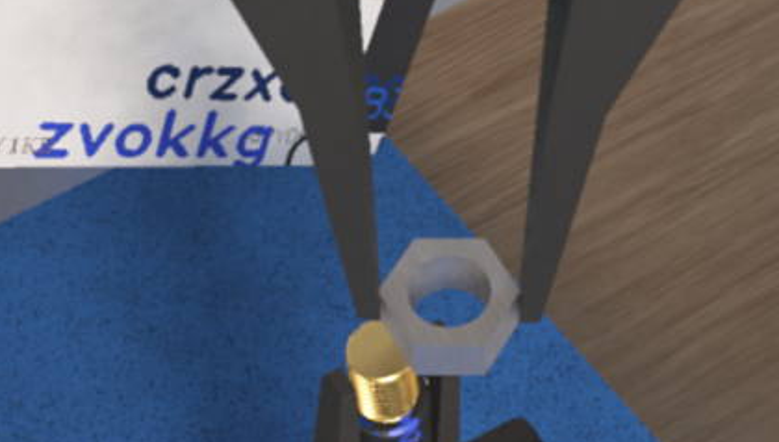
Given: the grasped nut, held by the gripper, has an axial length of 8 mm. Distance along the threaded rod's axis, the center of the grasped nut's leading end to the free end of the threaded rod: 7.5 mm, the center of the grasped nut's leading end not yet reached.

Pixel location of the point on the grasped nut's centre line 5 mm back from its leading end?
(449, 304)
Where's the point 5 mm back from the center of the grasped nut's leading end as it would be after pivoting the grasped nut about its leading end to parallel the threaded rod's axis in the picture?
(450, 305)
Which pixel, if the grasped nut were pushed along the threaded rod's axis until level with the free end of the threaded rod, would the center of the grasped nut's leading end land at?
(450, 348)
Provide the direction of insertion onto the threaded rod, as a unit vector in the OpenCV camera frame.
[0.00, 0.46, 0.89]
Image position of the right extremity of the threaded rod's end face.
(414, 347)
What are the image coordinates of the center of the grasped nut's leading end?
(450, 323)
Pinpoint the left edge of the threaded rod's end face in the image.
(346, 351)
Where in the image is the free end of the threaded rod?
(380, 349)
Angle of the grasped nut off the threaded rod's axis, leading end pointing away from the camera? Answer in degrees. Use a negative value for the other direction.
-2.2
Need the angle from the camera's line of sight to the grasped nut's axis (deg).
29.5 degrees
